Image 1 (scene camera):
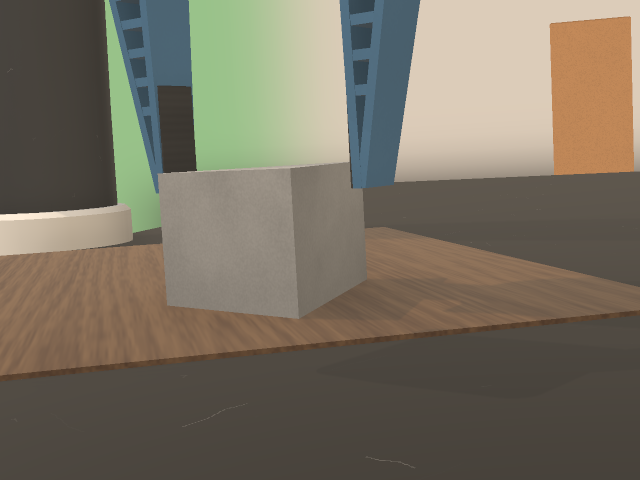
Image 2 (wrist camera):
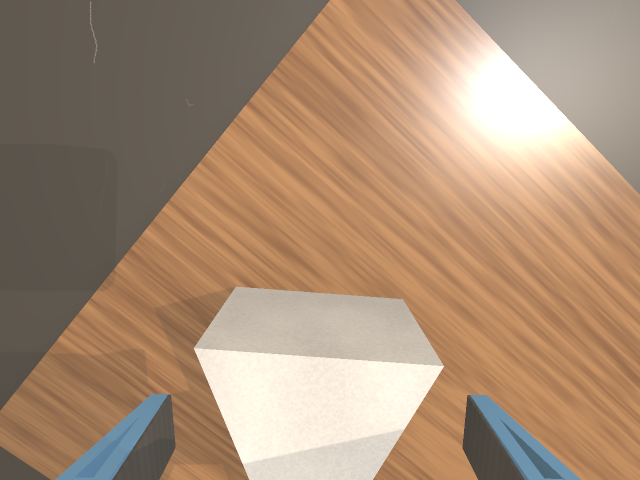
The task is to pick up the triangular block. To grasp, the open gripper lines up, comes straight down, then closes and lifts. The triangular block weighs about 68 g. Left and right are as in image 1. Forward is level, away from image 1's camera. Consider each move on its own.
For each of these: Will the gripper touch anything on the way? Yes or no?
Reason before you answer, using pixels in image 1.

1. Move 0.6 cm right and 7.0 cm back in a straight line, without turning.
Path of the gripper's tip: (267, 189) to (276, 200)
Height above the table: 3.4 cm to 3.4 cm
After 1.5 cm, a finger hits the triangular block at (160, 173).
Answer: Yes

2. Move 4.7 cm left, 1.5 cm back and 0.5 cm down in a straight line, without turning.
Path of the gripper's tip: (267, 189) to (103, 216)
Height above the table: 3.4 cm to 3.0 cm
After 1.8 cm, a finger hits the triangular block at (290, 168).
Answer: Yes

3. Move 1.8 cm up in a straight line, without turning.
Path of the gripper's tip: (267, 189) to (263, 131)
Height above the table: 3.4 cm to 5.2 cm
Nothing is in the way.
Answer: No
